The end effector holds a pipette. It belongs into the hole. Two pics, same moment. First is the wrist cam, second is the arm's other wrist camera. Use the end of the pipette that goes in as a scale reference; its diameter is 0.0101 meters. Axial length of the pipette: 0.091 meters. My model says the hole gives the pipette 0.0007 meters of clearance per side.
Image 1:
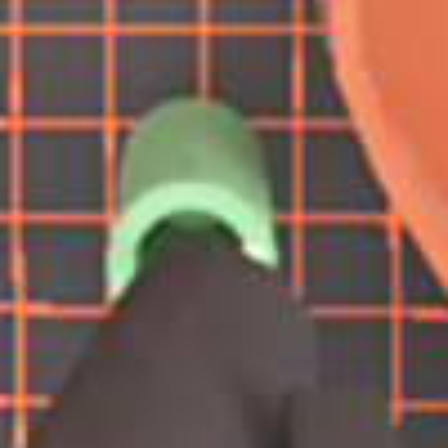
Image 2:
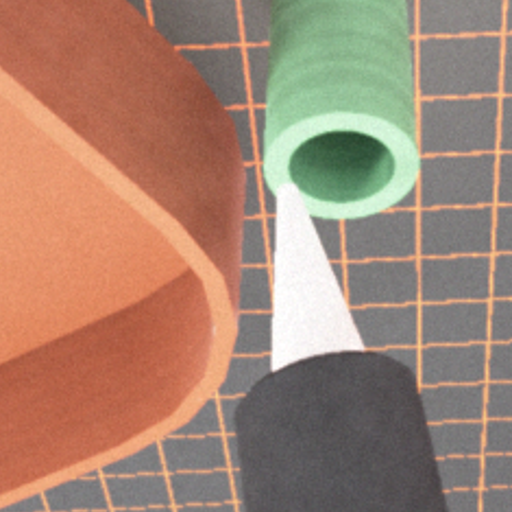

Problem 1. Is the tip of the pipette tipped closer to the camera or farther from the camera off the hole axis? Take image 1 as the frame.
farther
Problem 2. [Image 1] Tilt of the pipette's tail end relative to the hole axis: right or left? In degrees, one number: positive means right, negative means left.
-9
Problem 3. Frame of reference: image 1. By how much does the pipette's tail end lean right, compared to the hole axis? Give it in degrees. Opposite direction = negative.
-9
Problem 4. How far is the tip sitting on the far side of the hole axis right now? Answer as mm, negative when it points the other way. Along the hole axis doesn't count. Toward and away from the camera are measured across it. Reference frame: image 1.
-1
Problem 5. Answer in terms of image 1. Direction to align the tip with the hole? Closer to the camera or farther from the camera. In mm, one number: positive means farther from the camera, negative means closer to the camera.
1
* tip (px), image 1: (251, 256)
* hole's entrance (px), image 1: (191, 265)
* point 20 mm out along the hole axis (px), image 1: (189, 366)
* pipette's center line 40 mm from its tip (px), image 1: (177, 431)
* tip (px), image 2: (287, 189)
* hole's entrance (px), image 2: (341, 167)
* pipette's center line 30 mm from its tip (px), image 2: (337, 461)
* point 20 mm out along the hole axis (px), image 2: (345, 327)
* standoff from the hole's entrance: 1 mm
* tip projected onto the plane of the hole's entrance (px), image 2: (287, 179)
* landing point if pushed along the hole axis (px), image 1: (250, 251)
